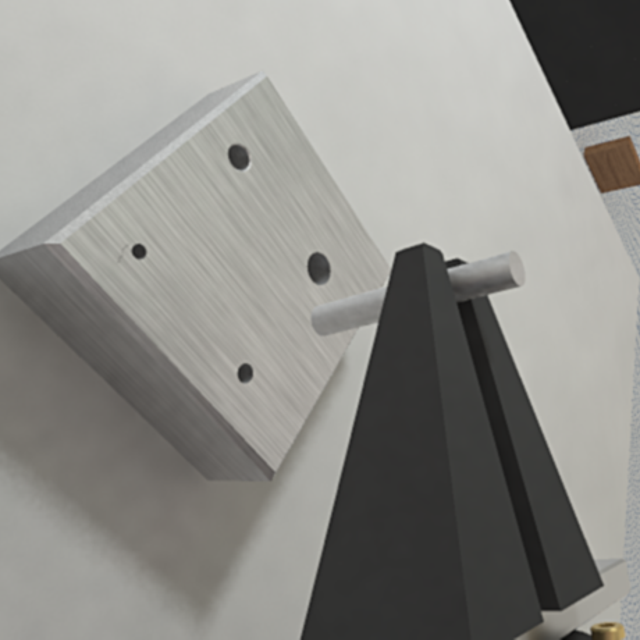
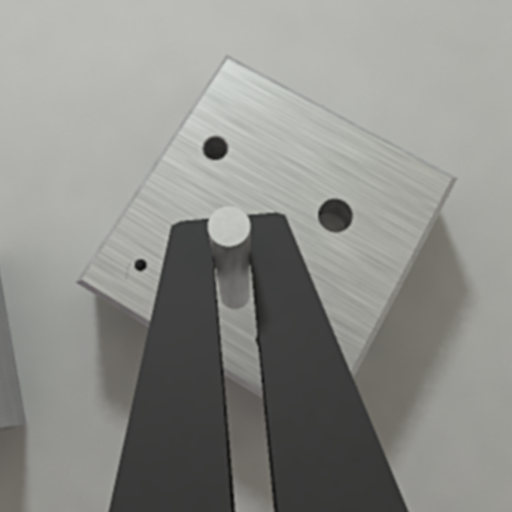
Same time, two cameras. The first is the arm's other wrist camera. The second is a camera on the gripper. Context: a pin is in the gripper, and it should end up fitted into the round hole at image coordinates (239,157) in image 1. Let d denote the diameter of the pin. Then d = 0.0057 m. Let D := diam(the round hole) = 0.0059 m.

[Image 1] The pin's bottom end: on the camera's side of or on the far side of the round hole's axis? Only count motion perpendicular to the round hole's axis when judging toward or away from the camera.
camera's side

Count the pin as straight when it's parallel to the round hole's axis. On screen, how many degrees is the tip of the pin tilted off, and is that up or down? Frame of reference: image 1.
5°, down

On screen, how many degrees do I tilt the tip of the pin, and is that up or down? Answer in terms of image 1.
5°, up

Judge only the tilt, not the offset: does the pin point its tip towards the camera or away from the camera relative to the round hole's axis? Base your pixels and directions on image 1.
towards

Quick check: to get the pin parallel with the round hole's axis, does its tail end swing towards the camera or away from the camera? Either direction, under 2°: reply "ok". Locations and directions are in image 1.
towards
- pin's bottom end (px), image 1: (321, 320)
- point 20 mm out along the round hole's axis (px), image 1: (306, 134)
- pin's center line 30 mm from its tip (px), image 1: (462, 283)
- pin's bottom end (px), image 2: (235, 294)
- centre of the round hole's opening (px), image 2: (215, 148)
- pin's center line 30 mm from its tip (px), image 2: (230, 247)
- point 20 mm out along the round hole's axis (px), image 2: (210, 116)
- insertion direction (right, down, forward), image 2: [0.00, 0.29, 0.96]
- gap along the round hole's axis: 25.4 mm
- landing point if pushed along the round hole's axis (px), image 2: (237, 309)
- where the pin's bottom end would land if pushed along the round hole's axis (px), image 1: (228, 334)

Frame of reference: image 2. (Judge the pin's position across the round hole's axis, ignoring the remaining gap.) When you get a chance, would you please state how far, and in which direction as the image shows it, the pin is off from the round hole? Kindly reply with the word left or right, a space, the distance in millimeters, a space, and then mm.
right 5.7 mm

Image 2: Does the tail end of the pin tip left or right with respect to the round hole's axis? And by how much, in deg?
0°

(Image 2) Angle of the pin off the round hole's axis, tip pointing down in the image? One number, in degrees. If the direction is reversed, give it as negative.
5

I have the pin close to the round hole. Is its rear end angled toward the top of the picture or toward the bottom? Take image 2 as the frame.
Top
